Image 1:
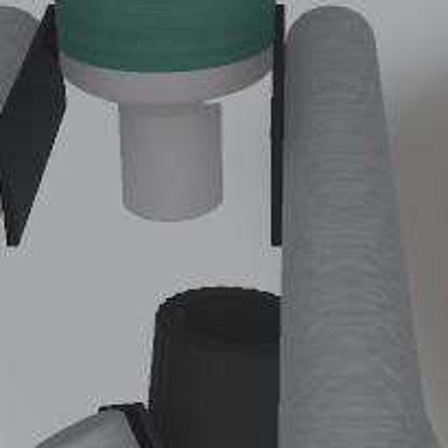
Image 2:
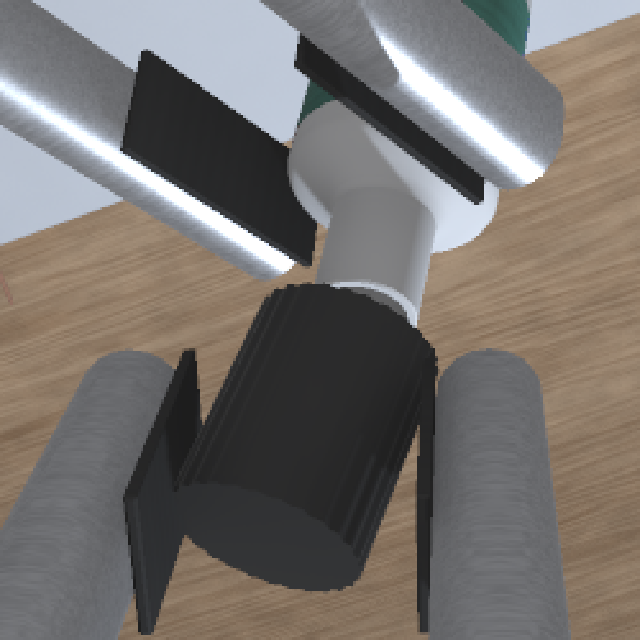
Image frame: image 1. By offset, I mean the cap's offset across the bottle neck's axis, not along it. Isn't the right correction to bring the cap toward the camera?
No
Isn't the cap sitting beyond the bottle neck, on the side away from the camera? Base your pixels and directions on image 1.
No
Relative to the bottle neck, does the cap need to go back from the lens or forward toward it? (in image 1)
Back from the lens, 9 mm.
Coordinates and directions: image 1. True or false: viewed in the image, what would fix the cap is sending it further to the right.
False
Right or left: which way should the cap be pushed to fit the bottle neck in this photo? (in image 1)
It should be pushed to the left.
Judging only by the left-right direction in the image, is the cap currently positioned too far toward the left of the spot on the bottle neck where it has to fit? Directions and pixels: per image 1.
No
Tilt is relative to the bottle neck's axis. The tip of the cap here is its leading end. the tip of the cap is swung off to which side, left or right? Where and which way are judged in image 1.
right
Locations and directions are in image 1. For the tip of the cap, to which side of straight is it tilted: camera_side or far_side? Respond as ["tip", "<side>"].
["tip", "far_side"]
